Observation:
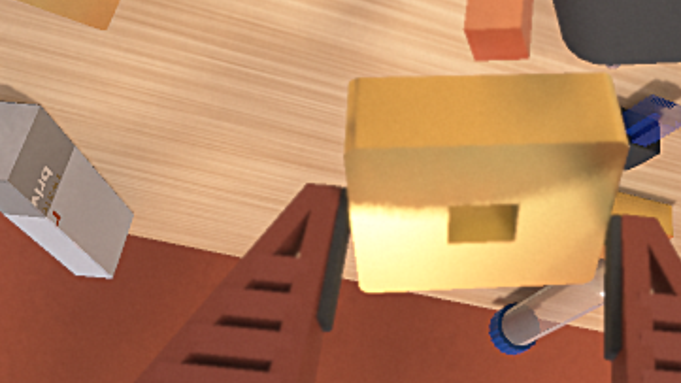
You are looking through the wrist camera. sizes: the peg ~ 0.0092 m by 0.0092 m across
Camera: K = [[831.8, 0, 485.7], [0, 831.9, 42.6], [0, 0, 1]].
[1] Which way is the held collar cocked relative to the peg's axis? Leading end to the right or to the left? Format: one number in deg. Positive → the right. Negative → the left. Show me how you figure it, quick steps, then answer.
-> Leading end at (477, 154)
10 mm back along its center line: (481, 210)
If it were straight, that would be at (470, 216)
The difference has a component of 10.1 px to the right
At about 6.91 px/mm, that's 10.1 / 6.91 = 1.5 mm
Its tail end leans asin(1.5 / 10) = 9° that way, so its leading end points to the left
=> -9

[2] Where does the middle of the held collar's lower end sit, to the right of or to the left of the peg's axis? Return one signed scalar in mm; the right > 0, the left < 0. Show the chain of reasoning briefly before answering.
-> Leading end at (477, 154), peg at (497, 44)
Gap along the axis ≈ 18.3 mm
Pushed straight on, it lands at (487, 54)
Its miss has a component of 8.4 px to the left
Scale that way ≈ 6.14 px/mm
Offset = 8.4 / 6.14 = 1.4 mm
=> -1.4

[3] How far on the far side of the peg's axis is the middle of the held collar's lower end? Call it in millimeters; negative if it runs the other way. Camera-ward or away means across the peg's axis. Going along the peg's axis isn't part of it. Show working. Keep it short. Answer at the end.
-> Leading end at (477, 154), peg at (497, 44)
Gap along the axis ≈ 18.3 mm
Pushed straight on, it lands at (487, 54)
Its miss has a component of 10.5 px further from the camera
Scale that way ≈ 3.37 px/mm
Offset = 10.5 / 3.37 = 3.1 mm
=> +3.1

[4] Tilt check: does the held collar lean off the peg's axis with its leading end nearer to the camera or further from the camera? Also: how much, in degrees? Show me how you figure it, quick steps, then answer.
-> If it were straight, the held collar would be seen about 64° from end-on
It's seen about 53° from end-on
Its tail end leans 64 - 53 = 11° nearer to the camera, so its leading end points further from the camera
=> further, 11°

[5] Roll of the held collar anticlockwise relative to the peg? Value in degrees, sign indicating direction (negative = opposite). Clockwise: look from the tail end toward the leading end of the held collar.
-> -13

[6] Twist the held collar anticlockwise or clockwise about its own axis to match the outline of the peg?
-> anticlockwise

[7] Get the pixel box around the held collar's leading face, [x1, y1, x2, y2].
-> [347, 70, 614, 224]

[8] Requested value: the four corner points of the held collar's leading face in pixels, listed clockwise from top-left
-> (347, 76), (614, 70), (580, 217), (363, 224)

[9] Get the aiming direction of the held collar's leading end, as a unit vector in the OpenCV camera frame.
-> [-0.07, -0.71, 0.70]

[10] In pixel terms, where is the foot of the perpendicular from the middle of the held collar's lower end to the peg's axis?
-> (487, 146)
